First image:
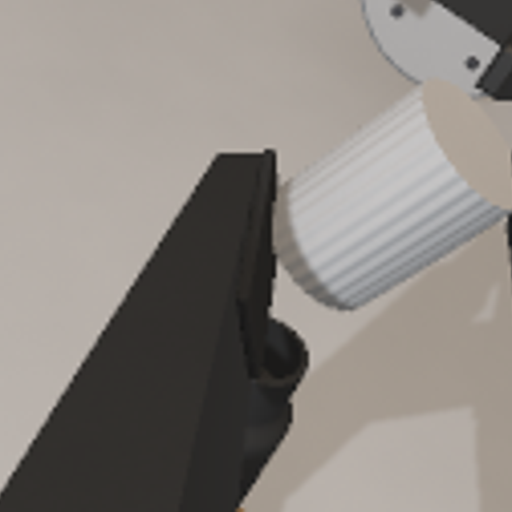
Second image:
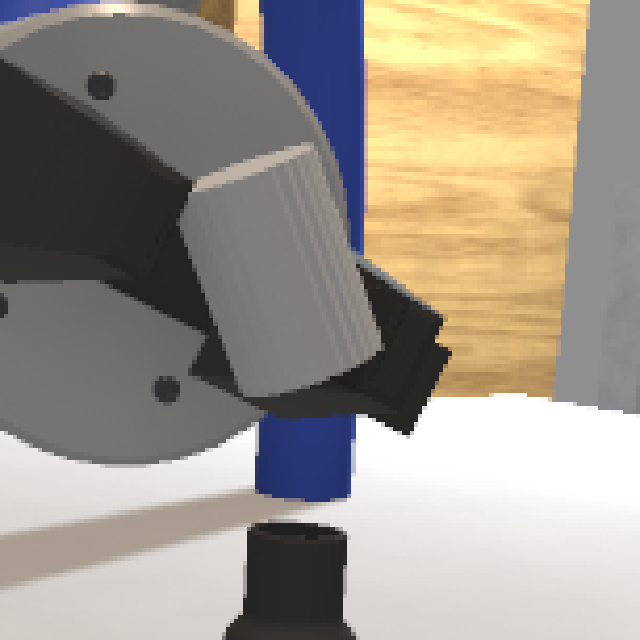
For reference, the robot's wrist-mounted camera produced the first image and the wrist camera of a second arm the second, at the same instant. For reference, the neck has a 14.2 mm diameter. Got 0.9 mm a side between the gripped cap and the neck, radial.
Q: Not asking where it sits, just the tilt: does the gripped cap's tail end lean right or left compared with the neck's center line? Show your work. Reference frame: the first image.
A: Bottom at (319, 247)
20 mm back along its center line: (425, 176)
If it were straight, that would be at (373, 146)
The difference has a component of 60.2 px right
At about 7.59 px/mm, that's 60.2 / 7.59 = 7.9 mm
Its tail end leans asin(7.9 / 20) = 23° that way, so its bottom points left
=> right
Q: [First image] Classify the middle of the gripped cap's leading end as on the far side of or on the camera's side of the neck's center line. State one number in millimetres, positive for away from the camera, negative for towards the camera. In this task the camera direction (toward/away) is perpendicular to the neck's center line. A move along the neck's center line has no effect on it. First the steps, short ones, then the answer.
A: The first image: bottom at (319, 247), neck at (267, 348)
The second image: bottom at (312, 368), neck at (298, 530)
Let g be the gap along the axis, d the offset away from the first image's camera, and s the offset to the right in the first image
s ≈ -0.4 mm
In the first image it looks 16.4 mm out along the axis: 0.67 g + 0.75 d = 16.4
In the second image it looks 22.5 mm out along the axis: 0.98 g - 0.18 d - 0.01 s = 22.5
Solving: g = 23.2 mm, d = 1.2 mm
=> 1.2
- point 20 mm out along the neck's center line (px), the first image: (311, 268)
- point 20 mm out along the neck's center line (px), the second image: (307, 389)
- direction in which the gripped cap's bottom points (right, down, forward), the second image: [0.31, 0.90, 0.31]
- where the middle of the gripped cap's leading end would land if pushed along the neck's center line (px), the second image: (301, 532)
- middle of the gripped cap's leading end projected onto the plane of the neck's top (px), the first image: (267, 342)
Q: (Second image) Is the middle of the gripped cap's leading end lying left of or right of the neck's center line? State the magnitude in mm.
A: right, 0.5 mm
